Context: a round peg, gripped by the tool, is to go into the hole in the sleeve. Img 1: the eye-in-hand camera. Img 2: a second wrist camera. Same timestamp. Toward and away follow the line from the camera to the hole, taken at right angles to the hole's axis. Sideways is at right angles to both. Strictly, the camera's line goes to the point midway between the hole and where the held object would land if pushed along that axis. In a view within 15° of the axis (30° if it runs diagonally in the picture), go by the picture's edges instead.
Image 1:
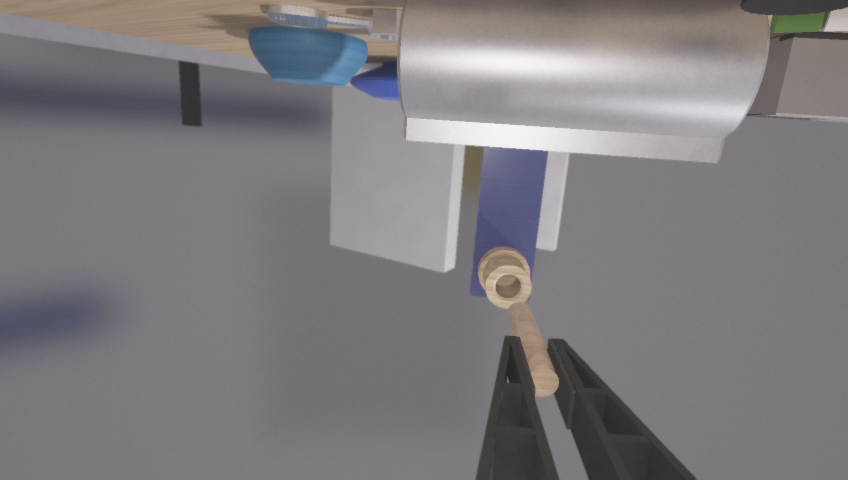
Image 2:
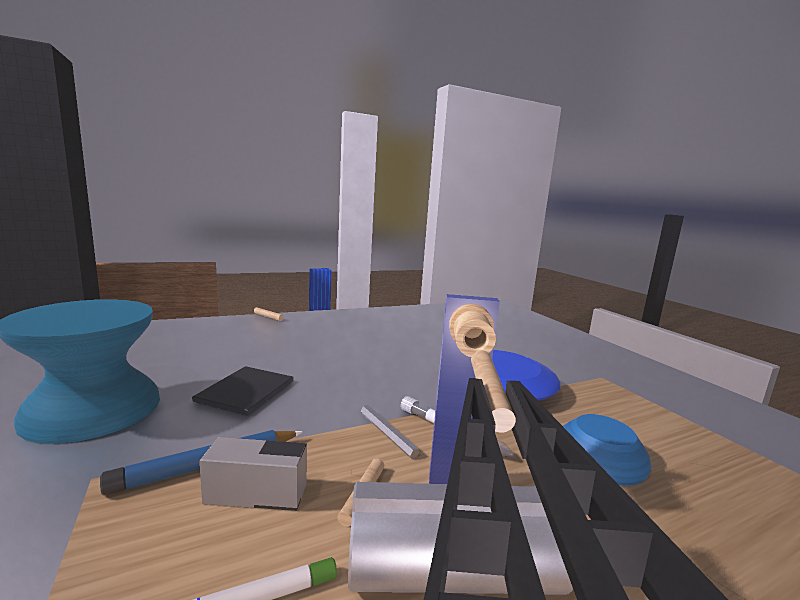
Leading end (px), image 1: [518, 312]
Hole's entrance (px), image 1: [508, 287]
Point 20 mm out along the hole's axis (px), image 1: [514, 304]
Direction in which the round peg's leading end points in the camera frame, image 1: [0.06, -0.24, 0.97]
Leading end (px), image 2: [481, 359]
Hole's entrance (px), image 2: [475, 339]
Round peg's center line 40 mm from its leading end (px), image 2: [496, 406]
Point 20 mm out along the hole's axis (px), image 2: [481, 354]
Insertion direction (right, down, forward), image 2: [0.06, -0.24, 0.97]
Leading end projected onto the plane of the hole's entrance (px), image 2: [473, 338]
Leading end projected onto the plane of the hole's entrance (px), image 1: [510, 288]
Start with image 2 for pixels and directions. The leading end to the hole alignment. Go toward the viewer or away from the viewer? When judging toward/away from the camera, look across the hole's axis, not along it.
Away
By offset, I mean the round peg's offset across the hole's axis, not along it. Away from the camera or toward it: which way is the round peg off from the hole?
toward
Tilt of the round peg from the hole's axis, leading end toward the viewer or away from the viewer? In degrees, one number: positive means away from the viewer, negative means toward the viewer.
0
